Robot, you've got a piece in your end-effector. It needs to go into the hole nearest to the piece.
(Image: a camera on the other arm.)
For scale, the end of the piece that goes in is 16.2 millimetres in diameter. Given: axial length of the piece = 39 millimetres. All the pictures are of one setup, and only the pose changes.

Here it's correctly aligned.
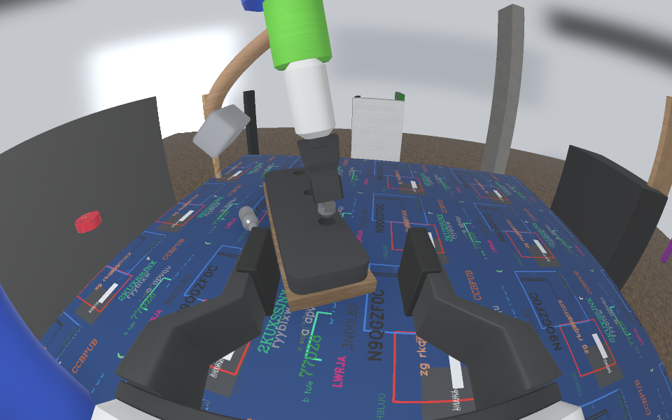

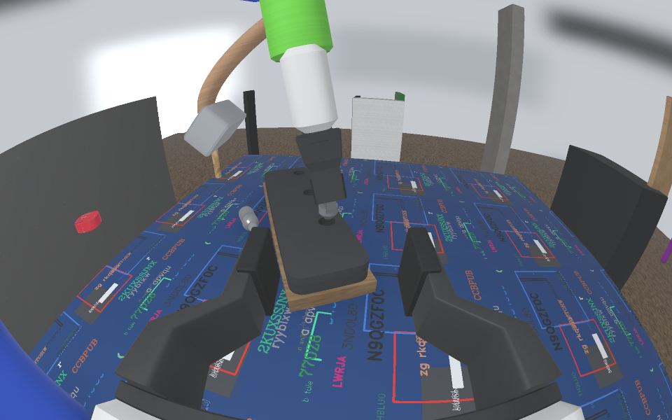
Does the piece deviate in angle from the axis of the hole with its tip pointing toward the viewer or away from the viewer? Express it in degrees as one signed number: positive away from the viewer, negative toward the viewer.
0
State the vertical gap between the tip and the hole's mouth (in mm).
11.9 mm

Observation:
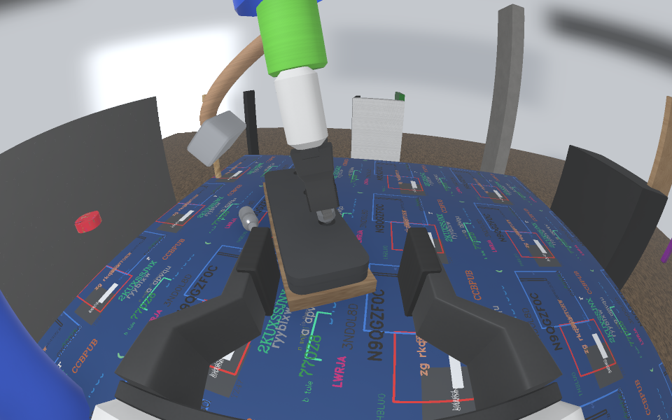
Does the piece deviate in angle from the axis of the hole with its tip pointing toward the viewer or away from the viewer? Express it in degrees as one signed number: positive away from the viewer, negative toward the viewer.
7
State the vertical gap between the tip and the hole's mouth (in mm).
0.9 mm

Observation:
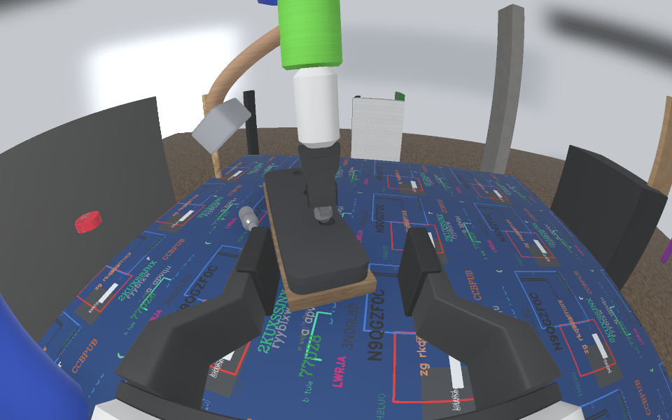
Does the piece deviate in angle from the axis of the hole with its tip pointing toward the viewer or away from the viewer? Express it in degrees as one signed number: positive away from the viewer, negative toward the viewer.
-2
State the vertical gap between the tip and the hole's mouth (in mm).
2.1 mm

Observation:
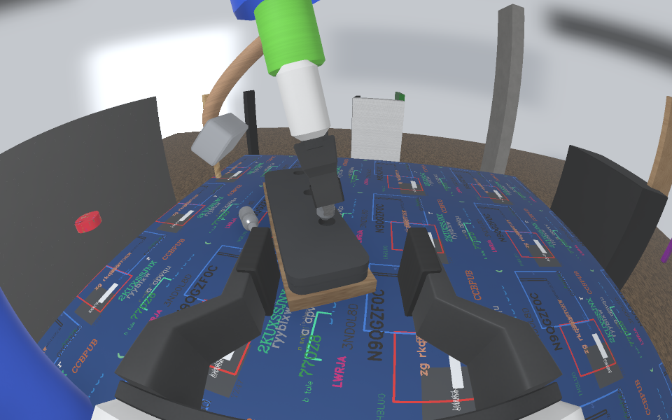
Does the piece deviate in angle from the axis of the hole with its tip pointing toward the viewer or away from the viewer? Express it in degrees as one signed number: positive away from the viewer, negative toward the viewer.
5
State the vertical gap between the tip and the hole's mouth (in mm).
3.4 mm

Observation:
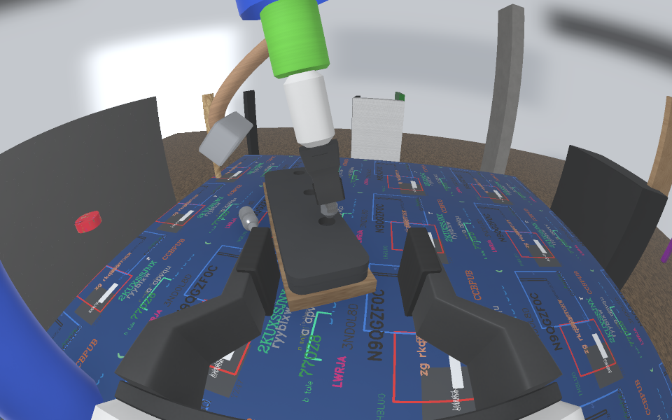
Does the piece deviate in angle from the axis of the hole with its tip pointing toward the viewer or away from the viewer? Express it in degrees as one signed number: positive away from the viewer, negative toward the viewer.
1
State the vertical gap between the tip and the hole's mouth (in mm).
0.3 mm

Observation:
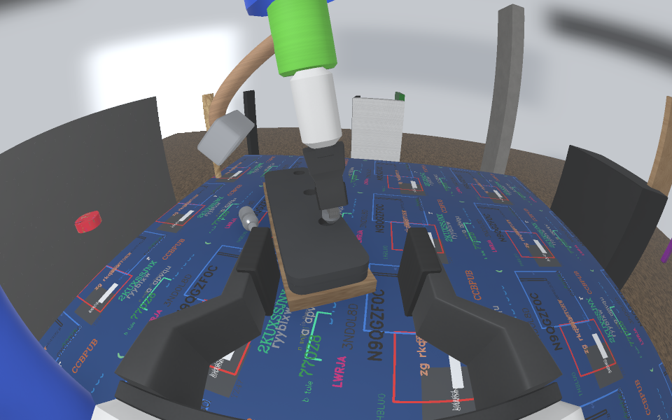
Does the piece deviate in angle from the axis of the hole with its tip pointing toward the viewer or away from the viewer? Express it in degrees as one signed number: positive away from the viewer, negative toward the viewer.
0
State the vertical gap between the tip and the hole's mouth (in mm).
0.2 mm
